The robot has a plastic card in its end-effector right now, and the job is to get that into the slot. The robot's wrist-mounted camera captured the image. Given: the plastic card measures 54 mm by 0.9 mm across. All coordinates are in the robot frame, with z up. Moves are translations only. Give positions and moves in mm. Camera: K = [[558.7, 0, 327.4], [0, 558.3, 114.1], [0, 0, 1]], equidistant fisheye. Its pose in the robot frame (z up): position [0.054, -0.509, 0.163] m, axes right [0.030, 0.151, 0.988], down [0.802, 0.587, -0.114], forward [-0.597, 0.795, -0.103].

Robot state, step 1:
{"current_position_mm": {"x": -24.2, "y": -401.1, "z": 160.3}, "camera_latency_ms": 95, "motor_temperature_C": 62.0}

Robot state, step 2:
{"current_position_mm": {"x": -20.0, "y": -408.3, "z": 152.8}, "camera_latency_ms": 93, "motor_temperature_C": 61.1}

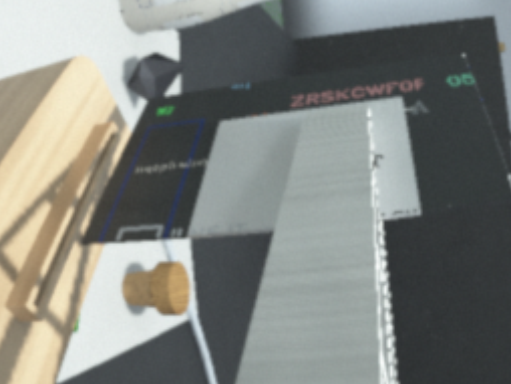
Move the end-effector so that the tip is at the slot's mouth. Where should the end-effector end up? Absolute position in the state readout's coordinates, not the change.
{"x": -5.5, "y": -412.5, "z": 147.6}

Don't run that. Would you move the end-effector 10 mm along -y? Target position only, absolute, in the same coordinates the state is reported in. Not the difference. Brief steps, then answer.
Now at {"x": -20.0, "y": -408.3, "z": 152.8}
Move by {"x": 0.0, "y": -10.0, "z": 0.0}
x: -20.0 + 0.0 = -20.0
y: -408.3 - 10.0 = -418.3
z: 152.8 + 0.0 = 152.8
Final answer: {"x": -20.0, "y": -418.3, "z": 152.8}
